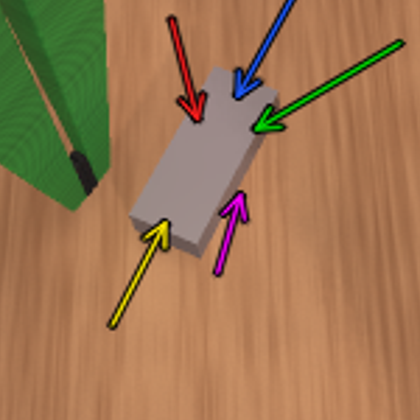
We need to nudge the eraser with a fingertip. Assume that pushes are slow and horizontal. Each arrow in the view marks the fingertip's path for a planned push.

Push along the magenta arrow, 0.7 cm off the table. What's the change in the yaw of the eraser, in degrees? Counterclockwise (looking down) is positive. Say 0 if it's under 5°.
0
